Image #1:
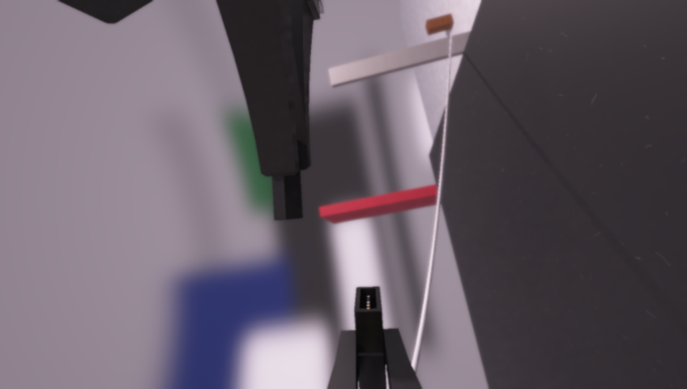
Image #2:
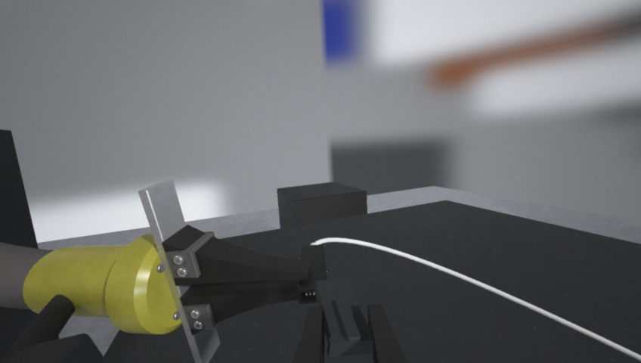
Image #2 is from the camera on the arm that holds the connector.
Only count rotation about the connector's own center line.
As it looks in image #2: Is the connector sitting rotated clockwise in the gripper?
Yes
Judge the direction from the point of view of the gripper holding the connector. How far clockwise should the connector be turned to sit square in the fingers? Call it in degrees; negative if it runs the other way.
-11
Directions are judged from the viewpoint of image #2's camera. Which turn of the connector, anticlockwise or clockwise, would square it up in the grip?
Anticlockwise
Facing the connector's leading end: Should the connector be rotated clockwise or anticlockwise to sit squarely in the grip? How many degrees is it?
Clockwise, 11°
